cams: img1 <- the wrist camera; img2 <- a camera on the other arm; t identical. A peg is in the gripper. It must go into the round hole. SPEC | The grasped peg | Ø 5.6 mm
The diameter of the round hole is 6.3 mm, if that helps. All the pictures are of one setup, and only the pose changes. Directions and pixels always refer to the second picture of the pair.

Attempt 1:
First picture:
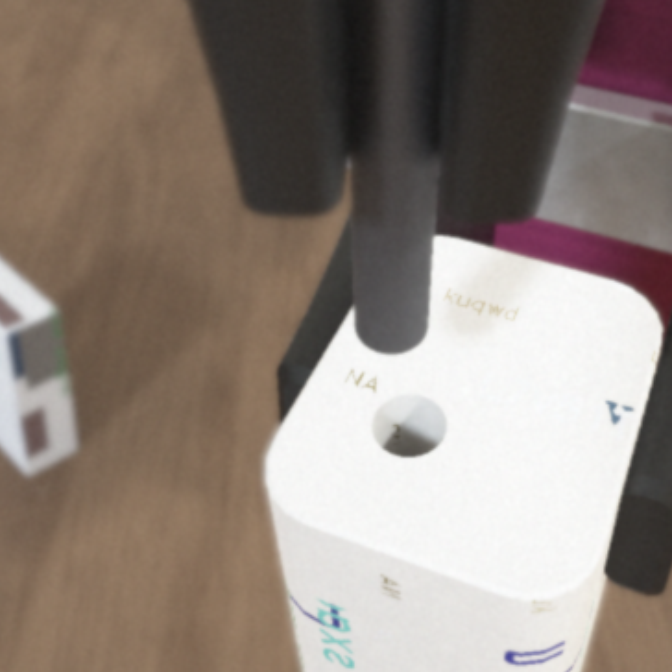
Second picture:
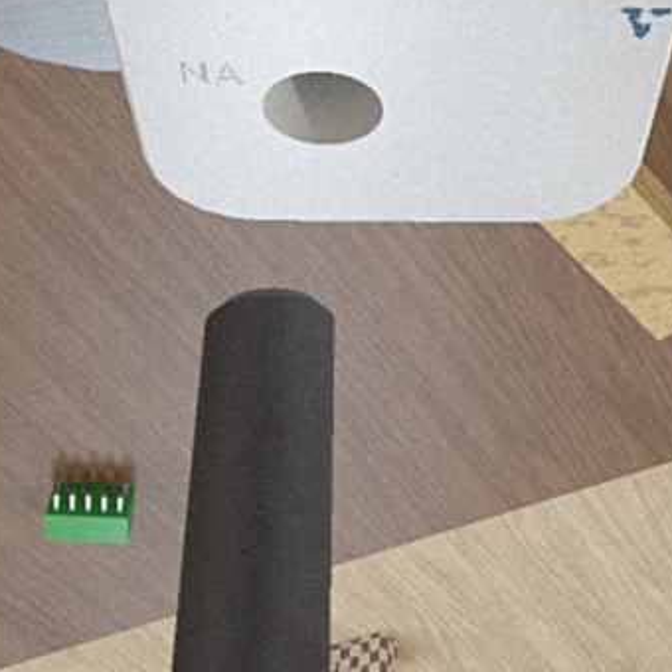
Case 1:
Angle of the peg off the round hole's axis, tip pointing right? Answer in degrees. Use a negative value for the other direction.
-3.8
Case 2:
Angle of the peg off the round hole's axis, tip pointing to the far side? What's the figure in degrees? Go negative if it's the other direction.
-2.7
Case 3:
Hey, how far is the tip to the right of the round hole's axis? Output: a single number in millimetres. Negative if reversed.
-1.3
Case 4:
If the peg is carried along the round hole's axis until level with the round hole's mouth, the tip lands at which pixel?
(296, 107)

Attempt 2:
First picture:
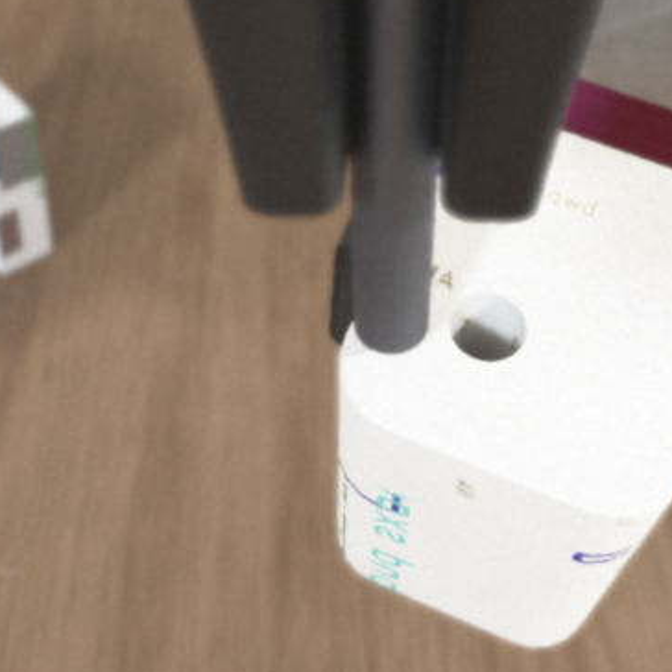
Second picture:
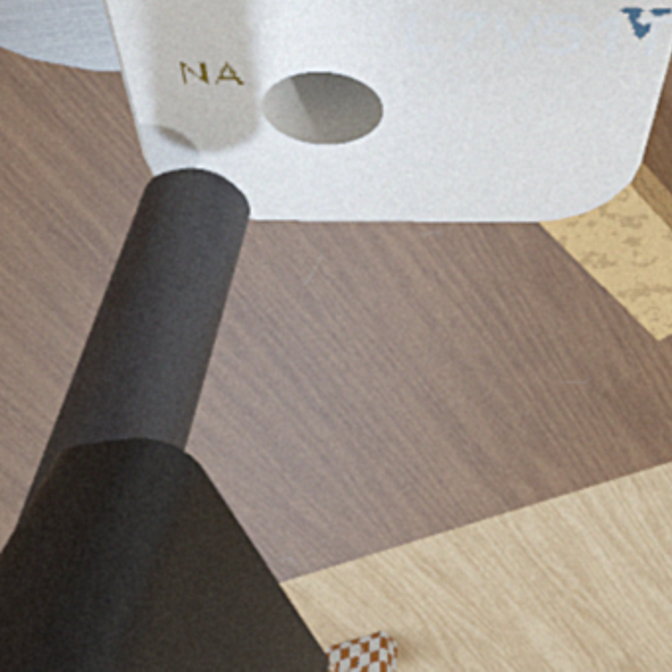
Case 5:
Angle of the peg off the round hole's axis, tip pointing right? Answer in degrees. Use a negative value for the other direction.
+5.6
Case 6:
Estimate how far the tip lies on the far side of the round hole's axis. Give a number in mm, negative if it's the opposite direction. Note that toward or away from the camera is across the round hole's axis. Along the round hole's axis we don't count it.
+5.5
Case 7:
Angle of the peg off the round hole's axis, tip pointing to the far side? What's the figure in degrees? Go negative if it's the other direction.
+5.0
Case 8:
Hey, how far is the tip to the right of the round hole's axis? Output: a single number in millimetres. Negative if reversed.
-5.6
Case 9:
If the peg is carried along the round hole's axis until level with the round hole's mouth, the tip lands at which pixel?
(207, 159)
